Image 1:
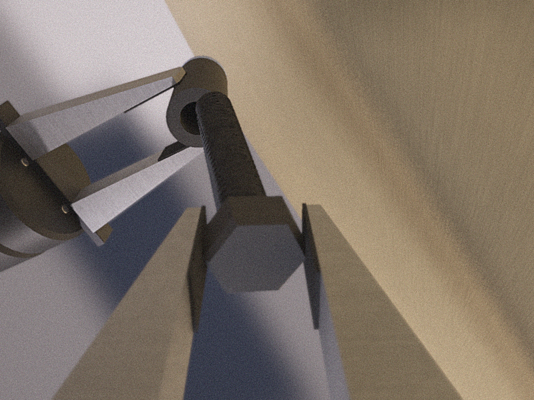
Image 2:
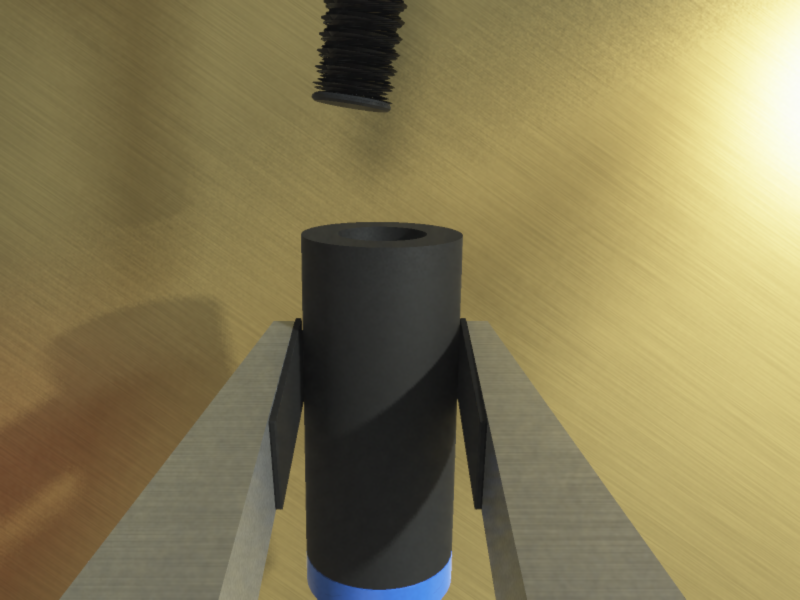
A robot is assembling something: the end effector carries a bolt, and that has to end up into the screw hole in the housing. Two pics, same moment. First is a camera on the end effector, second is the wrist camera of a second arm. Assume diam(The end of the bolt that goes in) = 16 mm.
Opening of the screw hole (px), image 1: (197, 118)
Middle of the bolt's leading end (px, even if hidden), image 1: (213, 108)
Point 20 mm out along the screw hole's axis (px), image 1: (195, 133)
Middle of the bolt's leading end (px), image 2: (350, 106)
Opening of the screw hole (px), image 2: (382, 233)
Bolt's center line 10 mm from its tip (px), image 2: (358, 52)
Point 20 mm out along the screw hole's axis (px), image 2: (383, 120)
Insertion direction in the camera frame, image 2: [-0.01, 0.97, 0.24]
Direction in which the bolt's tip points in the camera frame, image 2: [-0.15, 0.97, 0.18]
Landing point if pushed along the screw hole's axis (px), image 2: (351, 222)
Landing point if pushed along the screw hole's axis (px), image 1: (214, 93)
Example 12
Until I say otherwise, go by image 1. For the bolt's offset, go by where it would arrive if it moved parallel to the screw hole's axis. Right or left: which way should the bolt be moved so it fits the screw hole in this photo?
left
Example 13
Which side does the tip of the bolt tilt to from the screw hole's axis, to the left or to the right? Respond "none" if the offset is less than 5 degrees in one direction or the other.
Left
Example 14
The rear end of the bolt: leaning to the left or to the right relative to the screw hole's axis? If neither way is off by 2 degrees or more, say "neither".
Right
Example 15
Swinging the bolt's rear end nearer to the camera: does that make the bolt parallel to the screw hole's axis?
Yes
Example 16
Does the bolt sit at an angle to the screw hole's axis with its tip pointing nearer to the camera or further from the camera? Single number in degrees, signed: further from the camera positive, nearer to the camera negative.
-4
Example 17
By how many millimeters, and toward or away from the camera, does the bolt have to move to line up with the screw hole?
13.0 mm away from the camera.
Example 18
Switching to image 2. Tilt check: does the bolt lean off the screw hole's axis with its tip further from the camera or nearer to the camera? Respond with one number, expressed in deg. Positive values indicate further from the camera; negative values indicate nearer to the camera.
-4
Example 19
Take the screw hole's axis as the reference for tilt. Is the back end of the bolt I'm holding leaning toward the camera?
No.
